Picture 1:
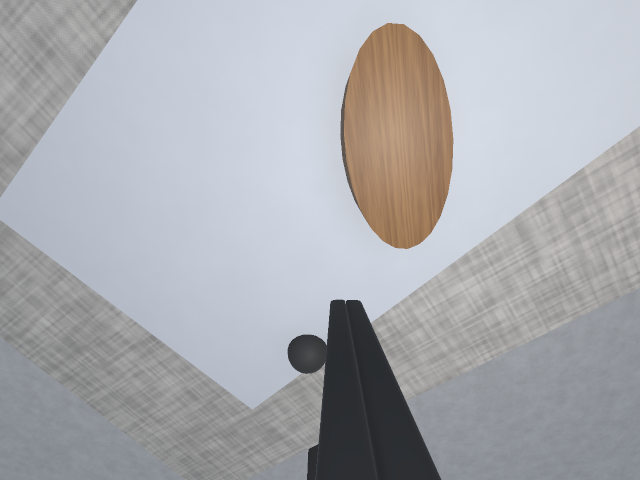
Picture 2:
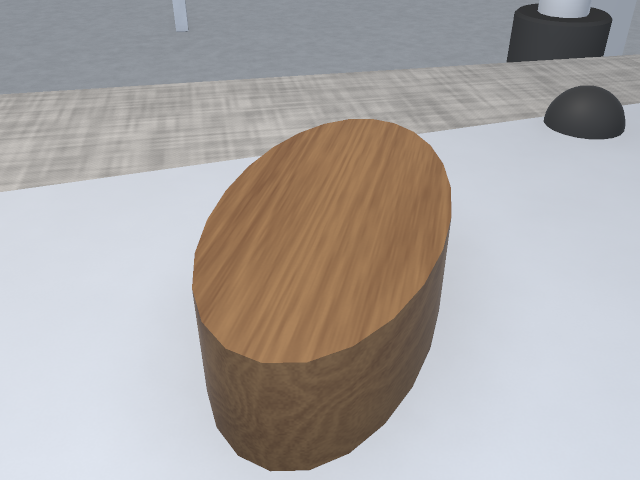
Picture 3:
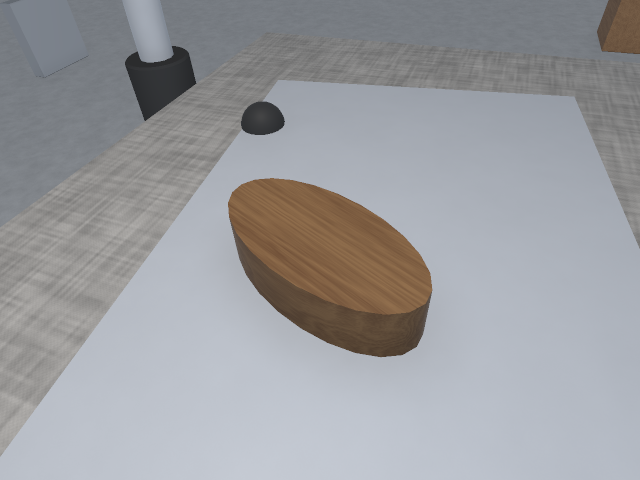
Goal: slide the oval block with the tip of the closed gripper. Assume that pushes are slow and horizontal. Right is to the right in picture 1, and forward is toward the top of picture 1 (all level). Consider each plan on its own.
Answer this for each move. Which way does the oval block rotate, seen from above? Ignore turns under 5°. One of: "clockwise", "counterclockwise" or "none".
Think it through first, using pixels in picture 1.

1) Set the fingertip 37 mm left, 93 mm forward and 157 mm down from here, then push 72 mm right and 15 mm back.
Center of mass: (392, 150)
Path: (290, 112) to (372, 131)
Looking along the push, its line passes 12 mm left of the center of mass.
Pushing on the left turns it clockwise.
Answer: clockwise

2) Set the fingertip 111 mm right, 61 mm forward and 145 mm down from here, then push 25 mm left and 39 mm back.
Center of mass: (392, 150)
Path: (462, 151) to (427, 196)
Looking along the push, its line passes 51 mm left of the center of mass.
Pushing on the left turns it clockwise.
Answer: clockwise

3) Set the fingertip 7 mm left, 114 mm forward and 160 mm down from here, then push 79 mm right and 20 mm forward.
Center of mass: (392, 150)
Path: (325, 86) to (420, 58)
Looking along the push, its line passes 65 mm left of the center of mass.
Pushing on the left turns it clockwise.
Answer: clockwise

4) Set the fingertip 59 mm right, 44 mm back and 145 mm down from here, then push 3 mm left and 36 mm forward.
Center of mass: (392, 150)
Path: (391, 263) to (391, 228)
Looking along the push, its line passes 1 mm left of the center of mass.
That leaves almost no lever to turn it.
Answer: none

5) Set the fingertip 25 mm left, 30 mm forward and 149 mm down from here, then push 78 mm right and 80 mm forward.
Center of mass: (392, 150)
Path: (305, 187) to (398, 88)
Looking along the push, its line passes 33 mm left of the center of mass.
Pushing on the left turns it clockwise.
Answer: clockwise
